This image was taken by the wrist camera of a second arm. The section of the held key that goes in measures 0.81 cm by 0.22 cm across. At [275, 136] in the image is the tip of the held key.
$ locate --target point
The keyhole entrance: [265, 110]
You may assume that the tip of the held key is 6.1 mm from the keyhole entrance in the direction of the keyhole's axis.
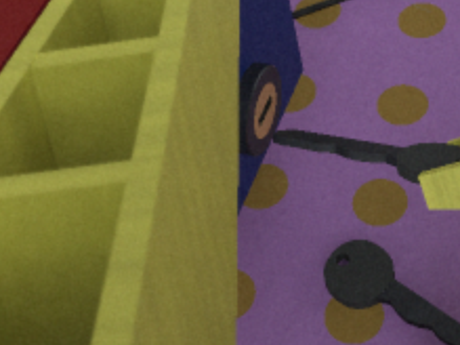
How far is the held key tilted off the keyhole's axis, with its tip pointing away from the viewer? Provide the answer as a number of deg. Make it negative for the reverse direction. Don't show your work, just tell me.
3.1
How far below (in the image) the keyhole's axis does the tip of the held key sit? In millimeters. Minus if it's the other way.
6
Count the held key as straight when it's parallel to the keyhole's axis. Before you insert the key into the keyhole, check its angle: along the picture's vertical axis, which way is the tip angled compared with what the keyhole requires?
Down
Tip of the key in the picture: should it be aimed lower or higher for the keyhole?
higher
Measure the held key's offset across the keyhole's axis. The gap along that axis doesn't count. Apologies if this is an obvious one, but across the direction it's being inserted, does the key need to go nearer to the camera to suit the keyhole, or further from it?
further
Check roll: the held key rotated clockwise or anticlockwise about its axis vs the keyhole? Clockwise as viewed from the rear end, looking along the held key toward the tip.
Clockwise
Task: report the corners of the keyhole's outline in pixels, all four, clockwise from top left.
[270, 93], [272, 101], [259, 128], [258, 120]
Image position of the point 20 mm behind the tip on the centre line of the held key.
[351, 149]
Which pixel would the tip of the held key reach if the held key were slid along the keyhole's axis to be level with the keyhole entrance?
[252, 132]
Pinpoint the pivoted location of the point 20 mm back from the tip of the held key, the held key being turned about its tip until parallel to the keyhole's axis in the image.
[352, 153]
